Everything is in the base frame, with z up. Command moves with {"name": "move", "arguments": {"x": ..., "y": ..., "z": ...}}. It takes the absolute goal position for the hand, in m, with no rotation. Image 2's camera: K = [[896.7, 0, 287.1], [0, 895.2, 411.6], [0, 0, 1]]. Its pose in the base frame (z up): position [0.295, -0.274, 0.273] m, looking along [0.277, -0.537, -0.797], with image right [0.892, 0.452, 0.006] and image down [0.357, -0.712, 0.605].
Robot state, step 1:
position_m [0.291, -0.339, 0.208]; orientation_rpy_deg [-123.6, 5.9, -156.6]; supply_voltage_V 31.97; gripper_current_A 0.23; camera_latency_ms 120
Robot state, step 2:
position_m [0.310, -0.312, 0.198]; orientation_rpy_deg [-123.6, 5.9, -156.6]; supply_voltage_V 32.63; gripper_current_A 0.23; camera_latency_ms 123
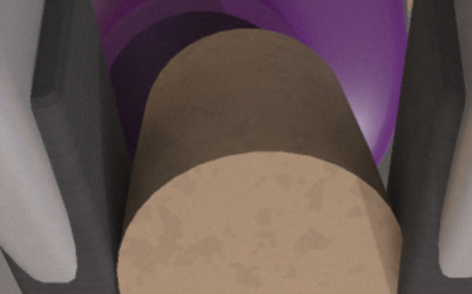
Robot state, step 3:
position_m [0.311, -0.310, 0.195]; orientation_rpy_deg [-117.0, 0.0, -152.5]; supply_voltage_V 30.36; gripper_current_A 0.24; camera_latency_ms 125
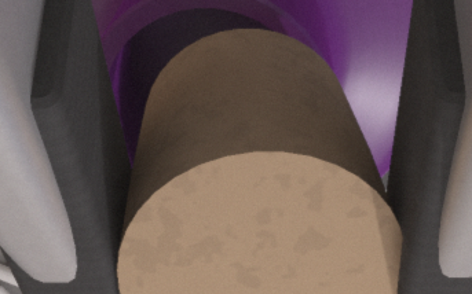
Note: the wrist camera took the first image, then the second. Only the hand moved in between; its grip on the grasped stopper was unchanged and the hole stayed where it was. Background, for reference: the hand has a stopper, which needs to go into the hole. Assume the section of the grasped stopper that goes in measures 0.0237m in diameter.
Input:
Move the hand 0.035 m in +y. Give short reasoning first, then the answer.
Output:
Now at [0.311, -0.310, 0.195]
Move by [0.000, 0.035, 0.000]
x: 0.311 + 0.000 = 0.311
y: -0.310 + 0.035 = -0.275
z: 0.195 + 0.000 = 0.195
So: {"name": "move", "arguments": {"x": 0.311, "y": -0.275, "z": 0.195}}
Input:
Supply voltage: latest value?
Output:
30.36 V
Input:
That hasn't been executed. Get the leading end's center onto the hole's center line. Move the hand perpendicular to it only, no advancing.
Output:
{"name": "move", "arguments": {"x": 0.308, "y": -0.313, "z": 0.195}}
